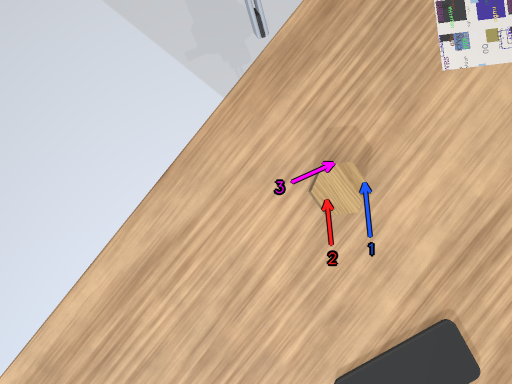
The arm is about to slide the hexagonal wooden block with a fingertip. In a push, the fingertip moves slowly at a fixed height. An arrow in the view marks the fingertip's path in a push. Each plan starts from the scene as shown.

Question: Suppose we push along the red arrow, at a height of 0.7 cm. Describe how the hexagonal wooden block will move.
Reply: It slides, and turns clockwise by about 35° (seen from above).

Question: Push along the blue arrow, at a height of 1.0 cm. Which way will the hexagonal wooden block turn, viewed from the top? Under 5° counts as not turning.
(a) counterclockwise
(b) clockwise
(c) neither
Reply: a
